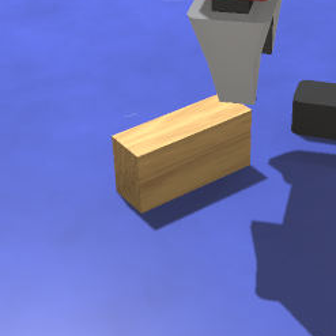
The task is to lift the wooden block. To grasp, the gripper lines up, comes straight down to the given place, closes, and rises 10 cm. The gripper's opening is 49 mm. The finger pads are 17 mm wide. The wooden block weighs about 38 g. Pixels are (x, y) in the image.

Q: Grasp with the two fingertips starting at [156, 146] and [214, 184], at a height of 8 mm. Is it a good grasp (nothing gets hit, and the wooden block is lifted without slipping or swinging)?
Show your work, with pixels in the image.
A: Way in: clear.
The fingers overlap it by 27 mm from their tips.
Width at the pads: 25 mm
Once gripped, the pads press on it head-on.
Weight: about 38 g
Center of mass: [183, 150], 1 mm horizontally from the middle of where it's gripped
The pads can hold that.
Answer: Yes
